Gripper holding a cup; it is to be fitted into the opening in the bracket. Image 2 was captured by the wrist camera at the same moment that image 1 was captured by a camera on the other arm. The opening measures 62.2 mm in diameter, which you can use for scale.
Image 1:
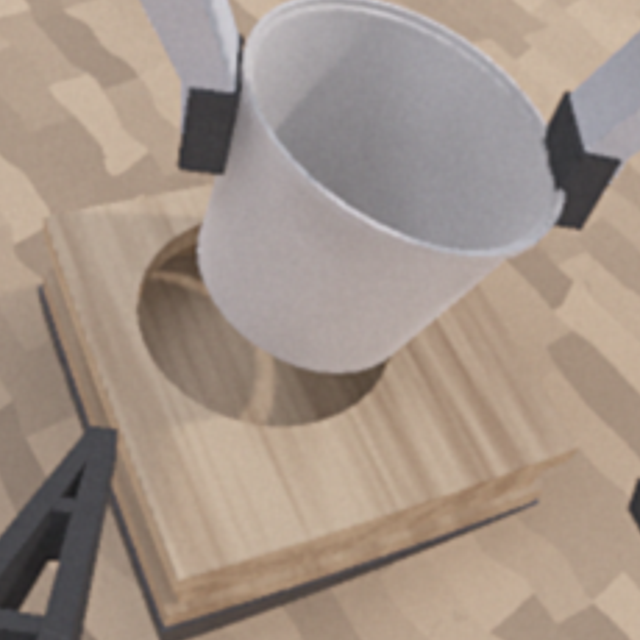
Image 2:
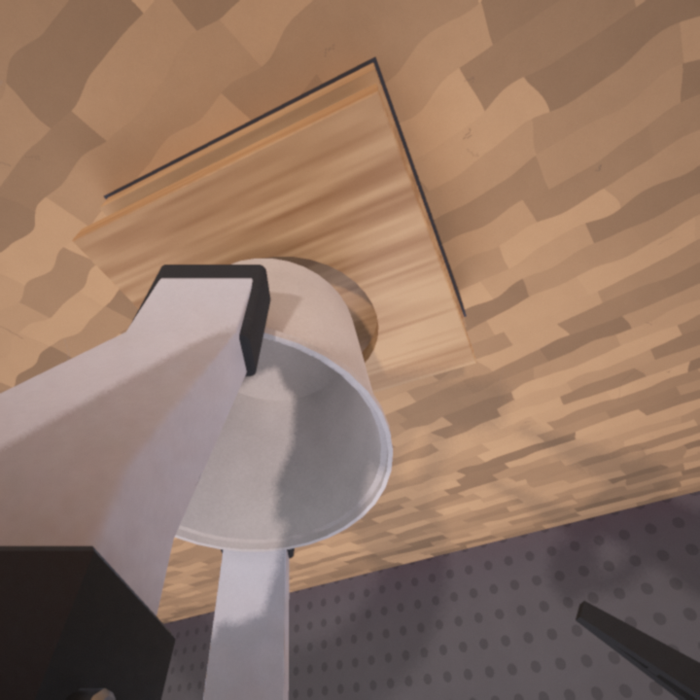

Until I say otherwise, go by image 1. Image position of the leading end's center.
[309, 272]
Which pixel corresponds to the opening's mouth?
[267, 313]
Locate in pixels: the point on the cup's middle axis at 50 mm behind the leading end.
[404, 125]
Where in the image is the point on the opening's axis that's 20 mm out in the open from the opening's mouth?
[282, 260]
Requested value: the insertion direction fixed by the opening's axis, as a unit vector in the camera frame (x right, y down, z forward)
[-0.14, 0.57, 0.81]
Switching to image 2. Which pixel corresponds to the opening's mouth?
[291, 331]
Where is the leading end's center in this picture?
[271, 336]
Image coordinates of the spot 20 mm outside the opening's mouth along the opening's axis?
[285, 372]
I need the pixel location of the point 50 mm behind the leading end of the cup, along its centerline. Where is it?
[242, 447]
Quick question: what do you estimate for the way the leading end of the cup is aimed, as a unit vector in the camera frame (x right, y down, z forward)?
[0.00, -0.55, 0.84]
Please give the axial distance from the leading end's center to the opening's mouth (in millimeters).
11.4 mm
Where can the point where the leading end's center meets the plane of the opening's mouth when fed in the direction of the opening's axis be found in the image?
[275, 314]
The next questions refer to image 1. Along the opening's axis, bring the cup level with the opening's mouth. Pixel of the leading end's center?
[299, 301]
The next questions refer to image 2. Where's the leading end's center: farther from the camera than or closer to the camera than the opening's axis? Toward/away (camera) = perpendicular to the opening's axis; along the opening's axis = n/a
Closer
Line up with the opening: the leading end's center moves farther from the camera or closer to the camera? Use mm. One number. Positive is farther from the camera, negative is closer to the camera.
6.6
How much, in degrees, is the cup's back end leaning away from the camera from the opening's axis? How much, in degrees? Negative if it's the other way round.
-10.3
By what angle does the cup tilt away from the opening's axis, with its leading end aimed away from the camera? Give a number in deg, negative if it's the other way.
10.3
